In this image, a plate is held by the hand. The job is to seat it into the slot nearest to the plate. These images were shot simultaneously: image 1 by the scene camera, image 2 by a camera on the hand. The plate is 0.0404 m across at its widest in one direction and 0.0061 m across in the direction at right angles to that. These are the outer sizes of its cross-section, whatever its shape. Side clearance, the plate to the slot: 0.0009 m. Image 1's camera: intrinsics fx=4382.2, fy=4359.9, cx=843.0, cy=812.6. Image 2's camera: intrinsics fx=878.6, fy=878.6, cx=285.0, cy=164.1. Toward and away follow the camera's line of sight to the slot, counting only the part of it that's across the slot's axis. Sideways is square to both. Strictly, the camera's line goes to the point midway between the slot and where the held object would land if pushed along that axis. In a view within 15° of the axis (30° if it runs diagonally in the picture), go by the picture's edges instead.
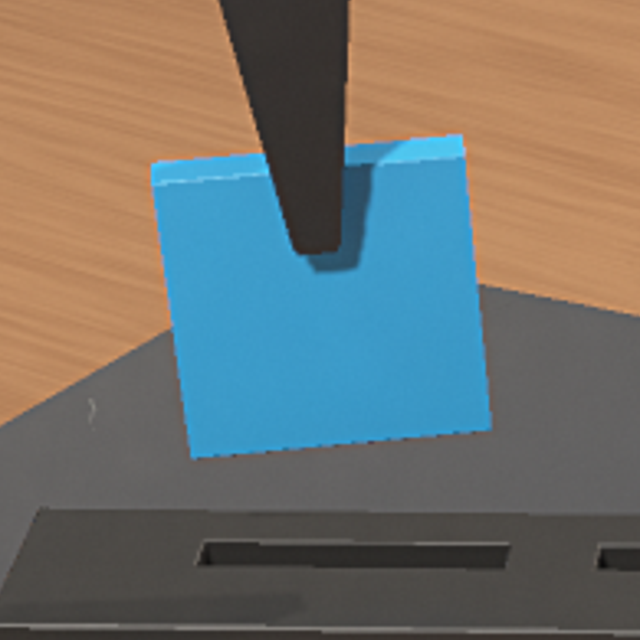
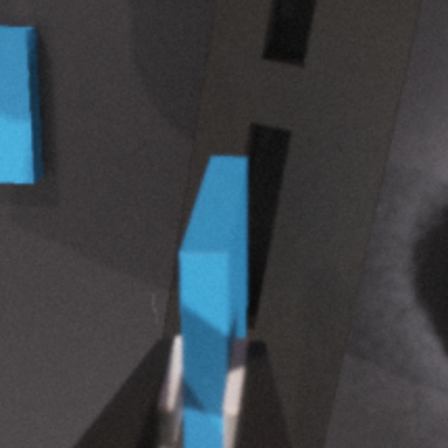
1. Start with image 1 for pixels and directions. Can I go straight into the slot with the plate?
Not yet. Swing the plate's rear end 3 degrees right and 6 degrees to the far side, pivoting on its leading end. Twist it 9 degrees clockwise, as seen from its rear end. Move the plate 1 mm to the near side. Then guide it straight in.
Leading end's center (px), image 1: (341, 434)
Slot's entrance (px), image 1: (353, 554)
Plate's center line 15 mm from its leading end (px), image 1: (329, 337)
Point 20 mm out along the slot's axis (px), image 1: (344, 420)
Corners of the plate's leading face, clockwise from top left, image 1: (191, 436), (489, 408), (491, 431), (191, 459)
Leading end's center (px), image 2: (229, 265)
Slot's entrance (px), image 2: (251, 230)
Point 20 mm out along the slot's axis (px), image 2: (232, 267)
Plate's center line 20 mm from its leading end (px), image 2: (219, 318)
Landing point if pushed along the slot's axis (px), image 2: (246, 232)
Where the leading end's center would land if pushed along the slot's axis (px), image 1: (349, 551)
